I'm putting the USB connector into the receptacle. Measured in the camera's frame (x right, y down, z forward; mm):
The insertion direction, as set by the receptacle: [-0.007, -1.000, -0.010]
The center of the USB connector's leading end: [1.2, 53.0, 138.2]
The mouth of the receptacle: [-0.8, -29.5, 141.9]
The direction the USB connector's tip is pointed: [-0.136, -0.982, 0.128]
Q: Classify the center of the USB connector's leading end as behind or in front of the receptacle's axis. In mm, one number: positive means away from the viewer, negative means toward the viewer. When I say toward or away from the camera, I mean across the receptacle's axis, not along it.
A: -4.6
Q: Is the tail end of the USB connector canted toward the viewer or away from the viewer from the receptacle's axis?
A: toward
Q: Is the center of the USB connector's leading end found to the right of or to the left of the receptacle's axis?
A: right
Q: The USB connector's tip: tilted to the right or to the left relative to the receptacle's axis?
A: left
